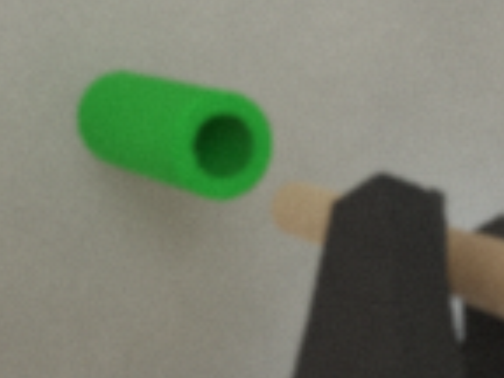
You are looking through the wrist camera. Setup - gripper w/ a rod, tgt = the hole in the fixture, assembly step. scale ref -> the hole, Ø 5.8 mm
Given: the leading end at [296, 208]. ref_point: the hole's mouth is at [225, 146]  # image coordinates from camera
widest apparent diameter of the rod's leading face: 54 px
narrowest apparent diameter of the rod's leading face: 50 px
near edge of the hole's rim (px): [195, 137]
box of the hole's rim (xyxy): [194, 113, 255, 179]
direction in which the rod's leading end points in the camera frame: [-0.50, -0.20, 0.84]
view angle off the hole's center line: 25 degrees
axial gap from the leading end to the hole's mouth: 7.5 mm
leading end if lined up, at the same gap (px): [262, 156]
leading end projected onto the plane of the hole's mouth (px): [258, 196]
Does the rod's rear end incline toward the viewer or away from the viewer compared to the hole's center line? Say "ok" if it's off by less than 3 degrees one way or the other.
toward
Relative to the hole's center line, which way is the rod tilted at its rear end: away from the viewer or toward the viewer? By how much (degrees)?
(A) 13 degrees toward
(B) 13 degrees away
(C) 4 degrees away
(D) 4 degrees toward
D
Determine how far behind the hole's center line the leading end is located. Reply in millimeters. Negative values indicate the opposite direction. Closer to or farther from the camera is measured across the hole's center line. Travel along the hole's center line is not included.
4.4
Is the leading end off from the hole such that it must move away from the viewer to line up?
no
